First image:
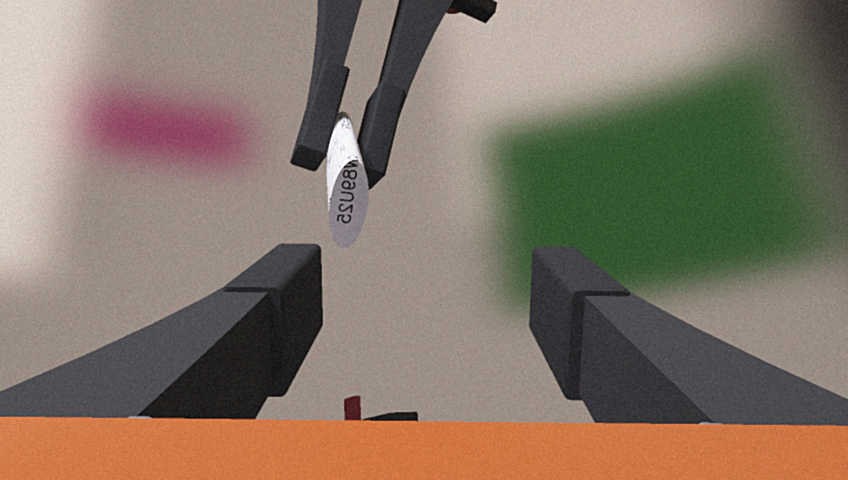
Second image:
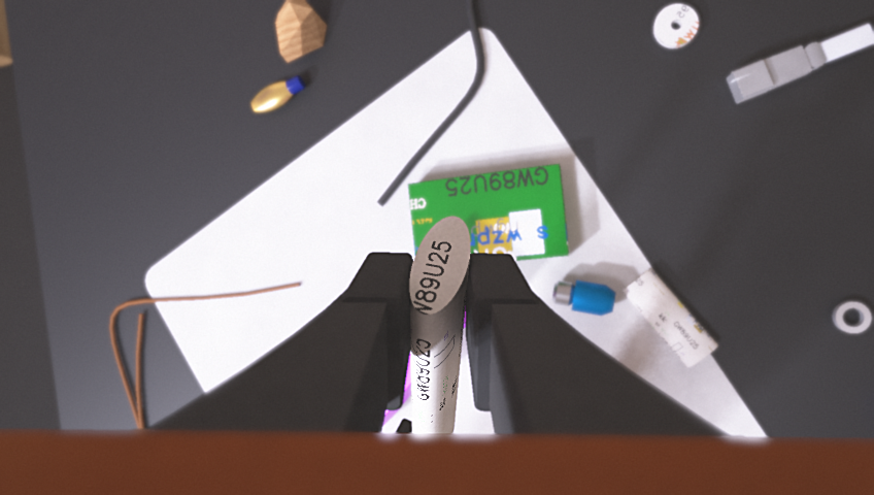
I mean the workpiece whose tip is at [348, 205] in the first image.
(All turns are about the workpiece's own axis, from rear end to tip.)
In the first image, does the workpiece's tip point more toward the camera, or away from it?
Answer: Toward
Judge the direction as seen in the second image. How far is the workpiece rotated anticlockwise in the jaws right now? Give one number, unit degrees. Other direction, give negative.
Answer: -13
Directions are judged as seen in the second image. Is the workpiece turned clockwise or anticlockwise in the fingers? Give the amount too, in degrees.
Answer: Clockwise, 13°
